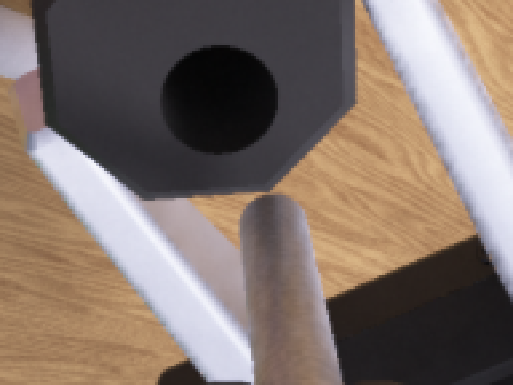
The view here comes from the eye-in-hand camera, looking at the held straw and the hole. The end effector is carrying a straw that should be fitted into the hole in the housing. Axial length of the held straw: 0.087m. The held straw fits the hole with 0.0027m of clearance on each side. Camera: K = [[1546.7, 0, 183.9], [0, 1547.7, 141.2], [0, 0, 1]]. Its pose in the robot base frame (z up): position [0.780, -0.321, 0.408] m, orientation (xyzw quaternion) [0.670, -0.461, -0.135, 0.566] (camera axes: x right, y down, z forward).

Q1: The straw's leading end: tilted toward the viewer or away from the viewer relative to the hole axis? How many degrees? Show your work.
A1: If it were straight, the straw would be seen about 27° from end-on
It's seen about 21° from end-on
Its tail end leans 27 - 21 = 6° toward the viewer, so its leading end points away from the viewer
Final answer: 6 degrees away

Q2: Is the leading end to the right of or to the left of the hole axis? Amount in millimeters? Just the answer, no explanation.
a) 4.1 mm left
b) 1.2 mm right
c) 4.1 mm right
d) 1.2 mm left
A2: c

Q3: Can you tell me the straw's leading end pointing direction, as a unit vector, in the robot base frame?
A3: [-0.54, -0.62, -0.57]

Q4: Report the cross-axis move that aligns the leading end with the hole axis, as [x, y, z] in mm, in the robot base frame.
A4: [5.4, 6.7, -9.8]

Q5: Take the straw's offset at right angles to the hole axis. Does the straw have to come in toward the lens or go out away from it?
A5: in

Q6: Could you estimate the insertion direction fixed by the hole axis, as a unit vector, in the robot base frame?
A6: [-0.46, -0.59, -0.66]
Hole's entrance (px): (219, 100)
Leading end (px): (273, 225)
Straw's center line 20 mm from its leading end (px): (284, 299)
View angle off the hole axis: 23 degrees
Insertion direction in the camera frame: [-0.01, -0.41, 0.91]
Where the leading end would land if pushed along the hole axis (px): (269, 199)
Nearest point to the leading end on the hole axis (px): (221, 124)
